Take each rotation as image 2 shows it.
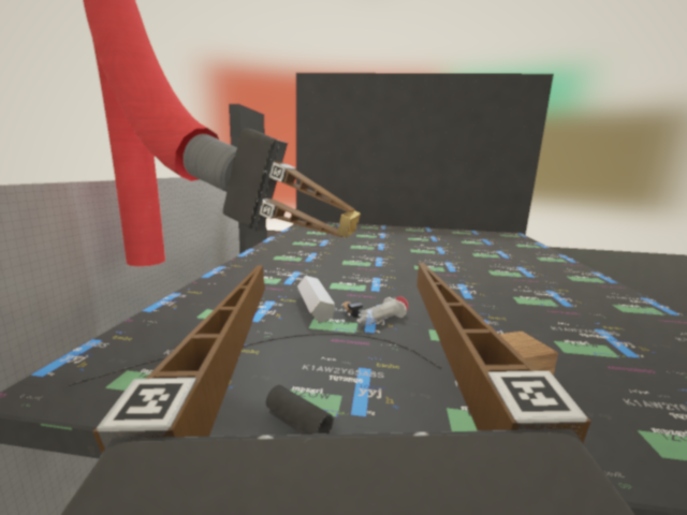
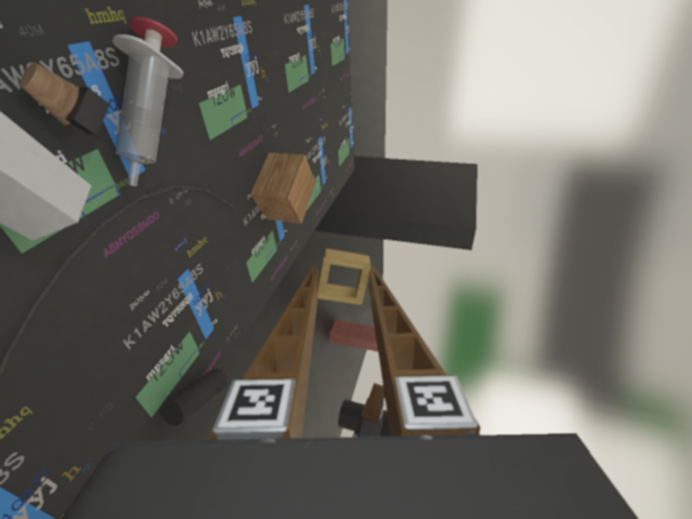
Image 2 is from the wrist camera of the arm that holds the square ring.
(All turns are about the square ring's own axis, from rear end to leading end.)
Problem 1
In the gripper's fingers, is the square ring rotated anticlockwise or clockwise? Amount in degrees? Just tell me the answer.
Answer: 11 degrees clockwise
